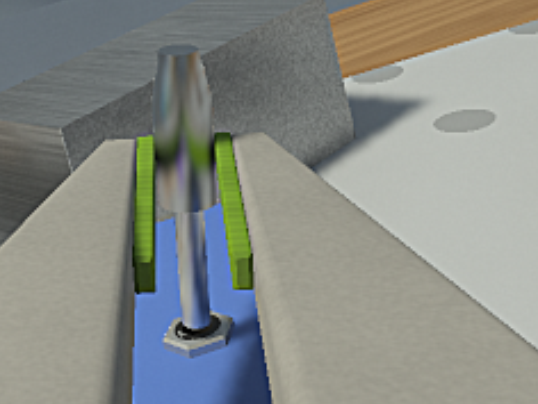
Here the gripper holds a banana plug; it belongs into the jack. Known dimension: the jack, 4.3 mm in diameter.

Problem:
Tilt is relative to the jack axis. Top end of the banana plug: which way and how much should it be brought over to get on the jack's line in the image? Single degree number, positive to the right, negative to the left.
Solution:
-9.7°

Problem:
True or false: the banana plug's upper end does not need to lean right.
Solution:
true

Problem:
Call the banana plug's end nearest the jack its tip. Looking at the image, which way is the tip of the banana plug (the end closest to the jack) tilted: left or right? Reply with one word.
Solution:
left

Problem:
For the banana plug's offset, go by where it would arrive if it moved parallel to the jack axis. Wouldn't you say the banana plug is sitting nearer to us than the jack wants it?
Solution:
Yes

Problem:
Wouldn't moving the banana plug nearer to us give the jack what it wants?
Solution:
No

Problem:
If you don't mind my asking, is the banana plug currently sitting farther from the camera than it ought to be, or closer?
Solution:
closer
